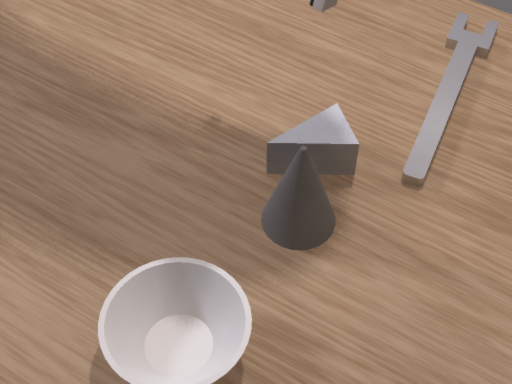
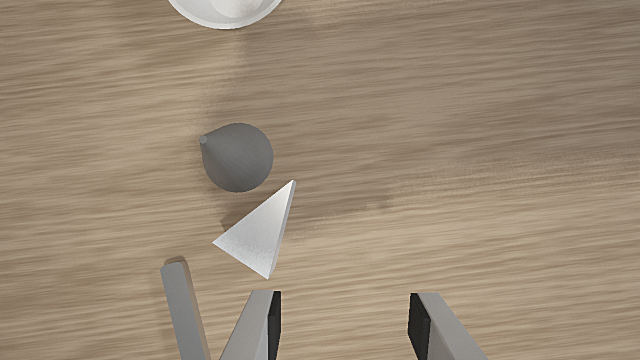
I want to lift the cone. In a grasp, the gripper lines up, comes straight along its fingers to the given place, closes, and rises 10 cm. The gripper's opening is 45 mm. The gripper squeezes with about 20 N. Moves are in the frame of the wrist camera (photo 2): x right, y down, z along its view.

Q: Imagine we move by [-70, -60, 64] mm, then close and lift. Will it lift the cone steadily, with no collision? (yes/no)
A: yes

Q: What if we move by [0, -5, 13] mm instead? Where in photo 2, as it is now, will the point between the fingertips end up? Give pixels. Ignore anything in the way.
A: [342, 286]

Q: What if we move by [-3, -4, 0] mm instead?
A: [335, 299]
